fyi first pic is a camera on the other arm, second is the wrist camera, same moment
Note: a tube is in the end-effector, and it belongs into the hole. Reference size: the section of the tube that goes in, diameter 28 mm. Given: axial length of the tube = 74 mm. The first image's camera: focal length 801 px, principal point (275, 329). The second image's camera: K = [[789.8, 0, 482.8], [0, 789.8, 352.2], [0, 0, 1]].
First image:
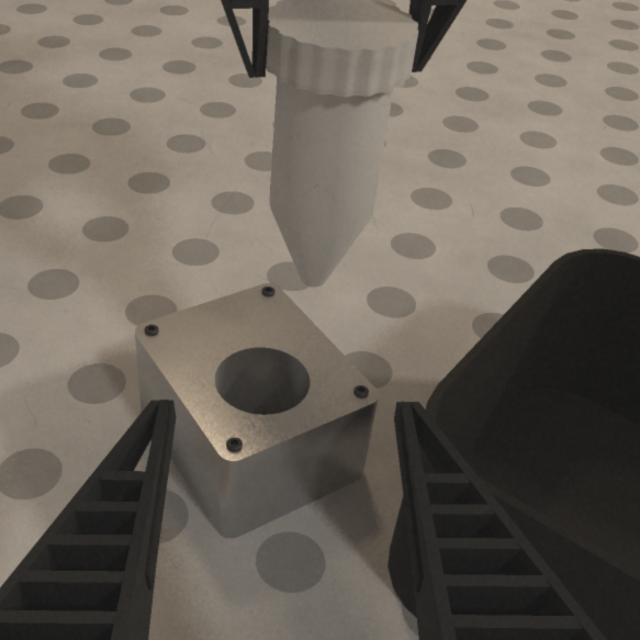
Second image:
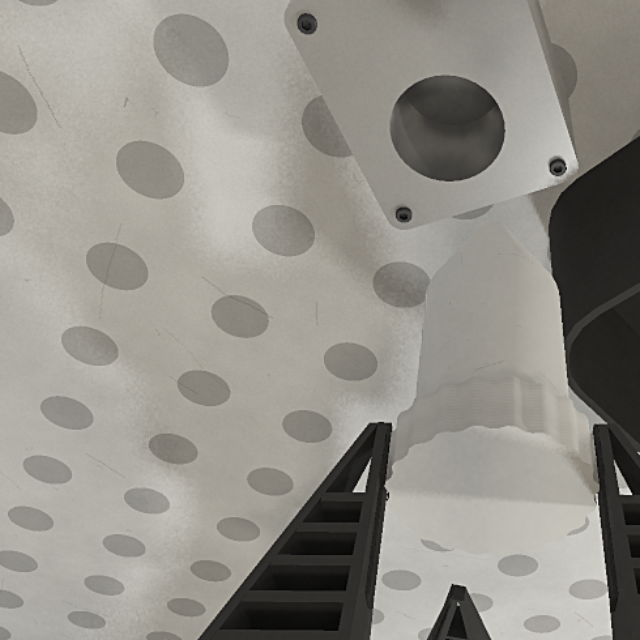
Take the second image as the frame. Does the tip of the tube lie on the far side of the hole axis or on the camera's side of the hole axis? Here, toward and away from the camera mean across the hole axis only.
far side
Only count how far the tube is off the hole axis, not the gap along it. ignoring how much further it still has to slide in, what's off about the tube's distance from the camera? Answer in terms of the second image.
it's too far
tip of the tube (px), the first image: (313, 279)
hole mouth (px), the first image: (262, 379)
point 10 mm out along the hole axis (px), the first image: (263, 356)
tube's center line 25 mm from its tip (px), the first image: (321, 205)
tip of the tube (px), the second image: (492, 233)
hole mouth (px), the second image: (447, 130)
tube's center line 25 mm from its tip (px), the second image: (492, 302)
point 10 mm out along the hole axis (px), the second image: (445, 149)
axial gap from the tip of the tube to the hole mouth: 0.042 m
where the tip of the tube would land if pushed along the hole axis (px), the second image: (493, 143)
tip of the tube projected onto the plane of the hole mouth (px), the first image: (301, 383)
